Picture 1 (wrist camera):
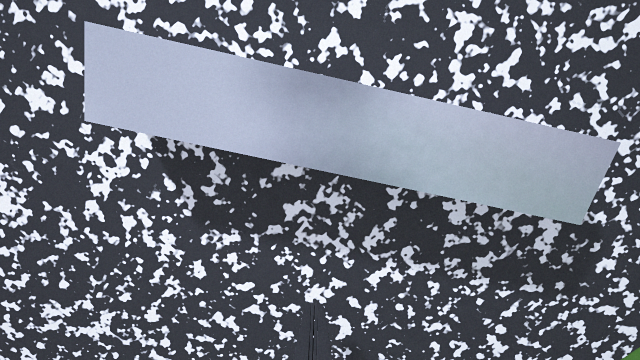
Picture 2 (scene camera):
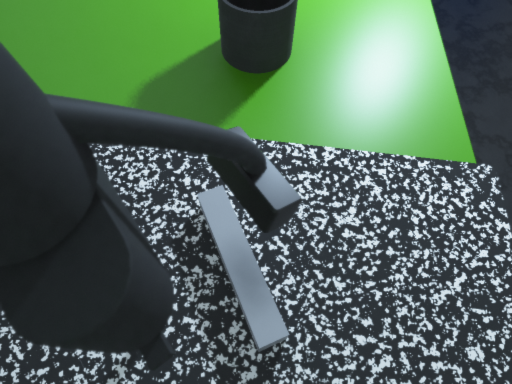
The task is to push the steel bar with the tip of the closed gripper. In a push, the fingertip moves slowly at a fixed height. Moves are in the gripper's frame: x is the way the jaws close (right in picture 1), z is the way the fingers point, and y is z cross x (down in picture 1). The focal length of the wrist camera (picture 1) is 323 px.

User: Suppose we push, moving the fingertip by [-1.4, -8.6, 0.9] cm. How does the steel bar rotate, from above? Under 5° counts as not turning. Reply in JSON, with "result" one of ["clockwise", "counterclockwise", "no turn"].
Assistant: {"result": "clockwise"}

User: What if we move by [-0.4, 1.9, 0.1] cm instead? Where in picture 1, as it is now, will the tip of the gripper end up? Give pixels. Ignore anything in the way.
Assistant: [304, 344]

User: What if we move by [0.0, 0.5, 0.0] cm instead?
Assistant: [314, 318]

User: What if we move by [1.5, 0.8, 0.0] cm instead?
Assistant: [358, 324]
